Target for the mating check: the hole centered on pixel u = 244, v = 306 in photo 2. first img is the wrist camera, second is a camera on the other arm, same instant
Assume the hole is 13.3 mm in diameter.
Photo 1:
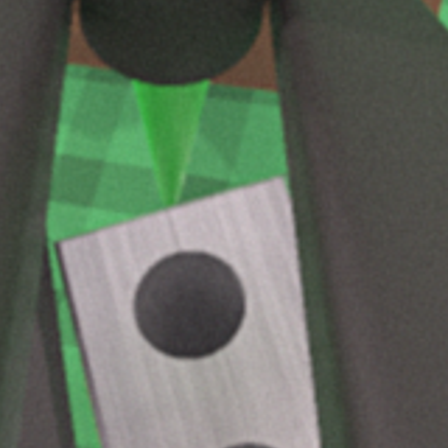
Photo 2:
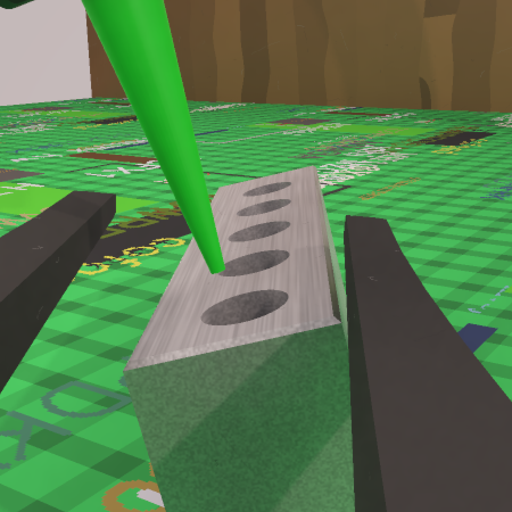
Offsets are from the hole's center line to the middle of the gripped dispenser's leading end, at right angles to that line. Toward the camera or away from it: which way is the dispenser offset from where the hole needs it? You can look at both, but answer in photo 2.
Toward
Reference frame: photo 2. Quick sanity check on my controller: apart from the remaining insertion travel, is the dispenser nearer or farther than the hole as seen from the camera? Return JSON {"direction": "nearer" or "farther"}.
{"direction": "nearer"}
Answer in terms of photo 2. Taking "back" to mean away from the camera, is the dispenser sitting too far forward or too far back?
too far forward
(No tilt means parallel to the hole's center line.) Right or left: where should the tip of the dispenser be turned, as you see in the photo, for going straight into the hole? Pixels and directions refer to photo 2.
left
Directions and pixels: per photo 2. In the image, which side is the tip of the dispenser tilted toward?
Right
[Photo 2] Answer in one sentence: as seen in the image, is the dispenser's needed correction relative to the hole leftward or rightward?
Its needed correction is rightward.
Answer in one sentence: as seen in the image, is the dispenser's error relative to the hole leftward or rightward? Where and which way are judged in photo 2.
Its error is leftward.
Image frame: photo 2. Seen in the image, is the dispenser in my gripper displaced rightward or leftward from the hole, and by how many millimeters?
Leftward, 2 mm
